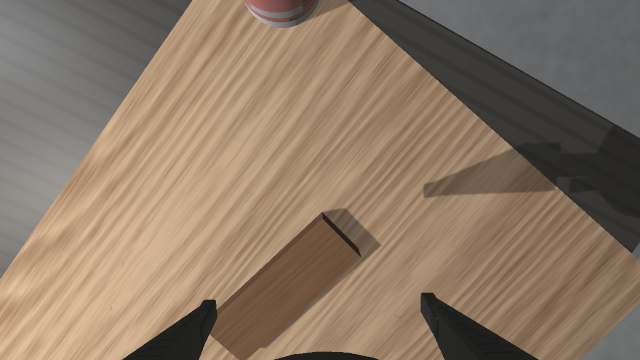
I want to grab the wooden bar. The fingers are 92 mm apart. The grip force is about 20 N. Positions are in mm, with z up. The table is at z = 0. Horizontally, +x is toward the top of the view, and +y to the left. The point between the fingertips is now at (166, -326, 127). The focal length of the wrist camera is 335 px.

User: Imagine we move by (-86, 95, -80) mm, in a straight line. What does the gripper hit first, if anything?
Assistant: Nothing

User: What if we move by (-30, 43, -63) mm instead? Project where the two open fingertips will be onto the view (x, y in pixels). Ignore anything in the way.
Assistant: (180, 296) and (321, 291)

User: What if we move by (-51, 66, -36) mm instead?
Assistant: (126, 354) and (284, 349)
